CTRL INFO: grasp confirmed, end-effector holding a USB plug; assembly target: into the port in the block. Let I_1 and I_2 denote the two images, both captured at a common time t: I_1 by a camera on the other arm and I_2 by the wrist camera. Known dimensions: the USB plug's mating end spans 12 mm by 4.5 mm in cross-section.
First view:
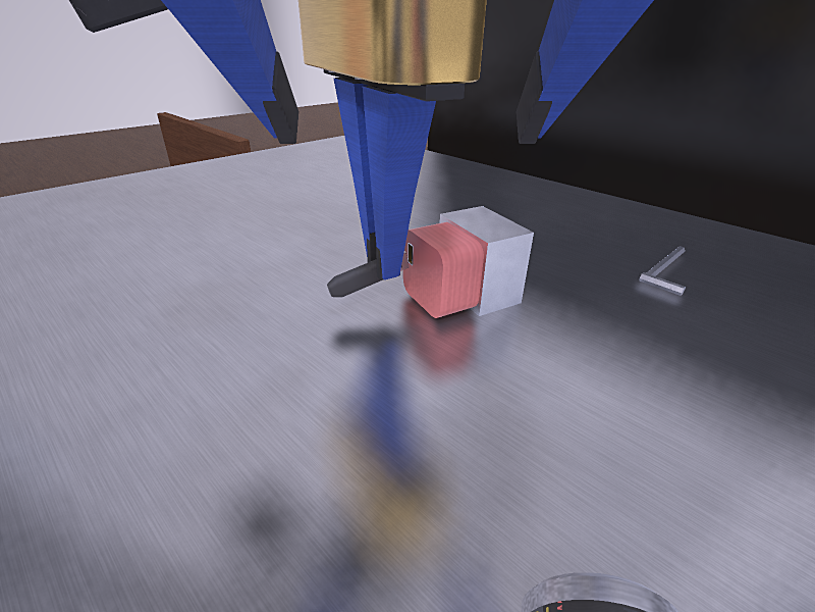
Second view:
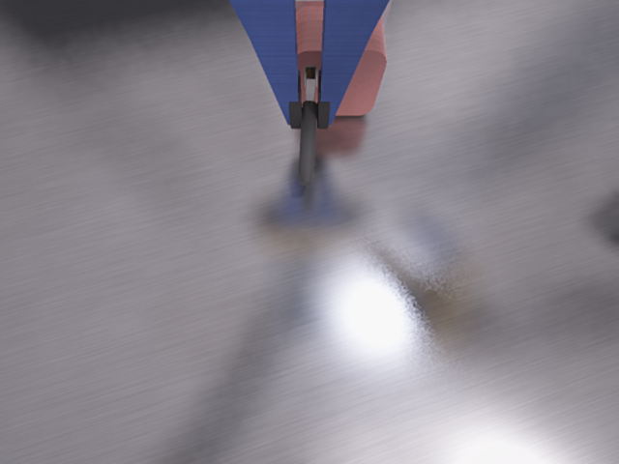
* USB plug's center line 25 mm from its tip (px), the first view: [371, 273]
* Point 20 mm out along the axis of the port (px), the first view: [382, 260]

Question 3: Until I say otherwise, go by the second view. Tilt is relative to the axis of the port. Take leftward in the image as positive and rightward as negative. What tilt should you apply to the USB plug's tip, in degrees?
3°
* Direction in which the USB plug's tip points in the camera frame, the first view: [0.88, -0.40, 0.25]
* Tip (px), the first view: [406, 258]
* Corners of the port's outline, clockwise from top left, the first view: [408, 243], [412, 246], [412, 264], [408, 261]
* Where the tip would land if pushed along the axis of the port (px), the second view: [311, 80]
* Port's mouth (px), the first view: [410, 254]
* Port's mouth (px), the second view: [310, 77]
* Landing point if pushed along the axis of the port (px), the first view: [410, 257]

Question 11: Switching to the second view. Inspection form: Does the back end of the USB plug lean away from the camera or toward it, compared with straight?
The back end leans 13° away from the camera.

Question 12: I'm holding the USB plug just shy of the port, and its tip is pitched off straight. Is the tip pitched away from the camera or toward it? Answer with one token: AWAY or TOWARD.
TOWARD
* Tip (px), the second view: [311, 85]
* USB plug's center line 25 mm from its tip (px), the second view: [308, 131]
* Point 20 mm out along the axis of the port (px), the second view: [311, 109]

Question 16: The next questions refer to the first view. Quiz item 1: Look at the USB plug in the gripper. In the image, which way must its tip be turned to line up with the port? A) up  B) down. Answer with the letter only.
B

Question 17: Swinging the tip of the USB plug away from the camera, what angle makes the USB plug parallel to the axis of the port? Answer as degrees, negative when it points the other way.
9

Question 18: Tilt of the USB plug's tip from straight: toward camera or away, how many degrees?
Toward, 9°
